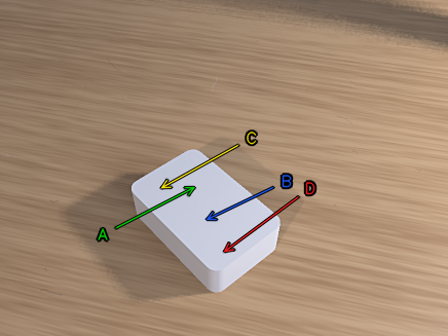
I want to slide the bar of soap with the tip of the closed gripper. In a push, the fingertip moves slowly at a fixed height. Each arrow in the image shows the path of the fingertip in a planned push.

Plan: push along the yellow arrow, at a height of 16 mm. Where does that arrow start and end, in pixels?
From (238, 145) to (161, 187)

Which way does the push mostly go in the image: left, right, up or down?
left

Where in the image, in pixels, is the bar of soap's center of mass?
(203, 216)

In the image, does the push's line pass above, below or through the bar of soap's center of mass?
Above it

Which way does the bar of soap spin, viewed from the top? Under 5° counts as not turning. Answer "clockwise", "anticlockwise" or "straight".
anticlockwise
